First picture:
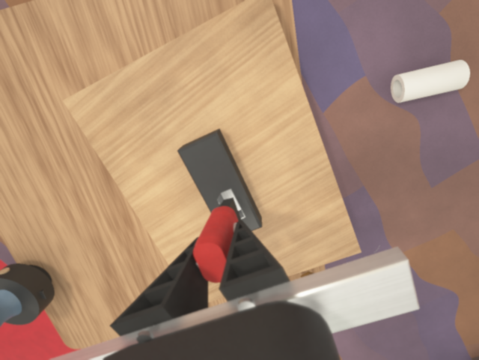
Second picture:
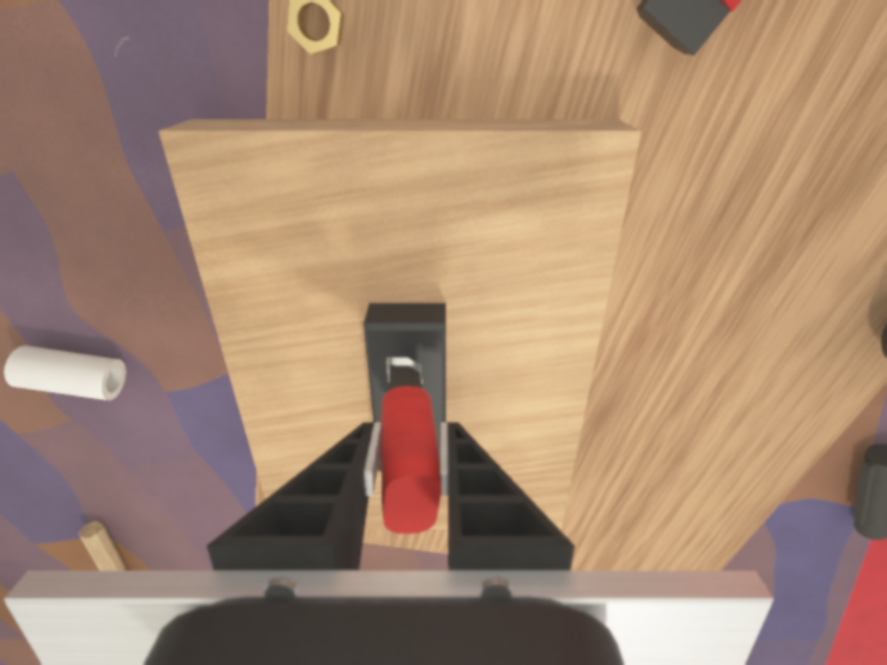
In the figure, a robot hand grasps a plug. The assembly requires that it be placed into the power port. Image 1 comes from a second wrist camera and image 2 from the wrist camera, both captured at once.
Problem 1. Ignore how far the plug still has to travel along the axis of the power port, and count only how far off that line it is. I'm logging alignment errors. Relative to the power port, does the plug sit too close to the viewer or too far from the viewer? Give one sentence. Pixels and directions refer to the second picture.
It sits too close to the viewer.
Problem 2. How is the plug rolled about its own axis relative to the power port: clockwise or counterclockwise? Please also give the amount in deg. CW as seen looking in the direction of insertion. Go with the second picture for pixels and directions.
clockwise, 6°
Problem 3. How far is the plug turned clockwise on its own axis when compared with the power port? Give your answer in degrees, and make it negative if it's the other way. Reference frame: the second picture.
6
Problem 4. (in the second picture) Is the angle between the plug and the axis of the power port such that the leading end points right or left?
left
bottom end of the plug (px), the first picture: [231, 213]
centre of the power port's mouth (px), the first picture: [230, 206]
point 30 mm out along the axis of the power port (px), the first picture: [225, 233]
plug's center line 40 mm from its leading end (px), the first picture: [213, 259]
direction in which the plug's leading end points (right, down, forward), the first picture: [0.15, -0.38, 0.91]
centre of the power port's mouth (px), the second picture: [405, 383]
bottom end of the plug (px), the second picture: [403, 389]
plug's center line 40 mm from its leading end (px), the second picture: [411, 496]
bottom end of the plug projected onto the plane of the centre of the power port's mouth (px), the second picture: [404, 378]
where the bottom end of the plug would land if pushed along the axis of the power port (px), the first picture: [231, 208]
